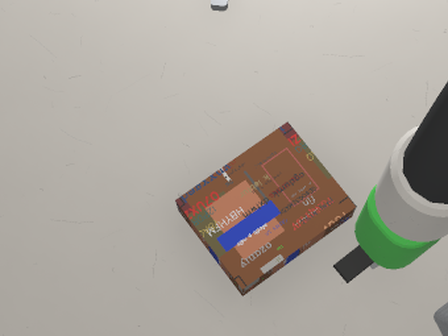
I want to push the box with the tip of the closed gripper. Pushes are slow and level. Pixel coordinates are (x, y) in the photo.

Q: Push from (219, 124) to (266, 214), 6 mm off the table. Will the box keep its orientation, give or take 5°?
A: Yes
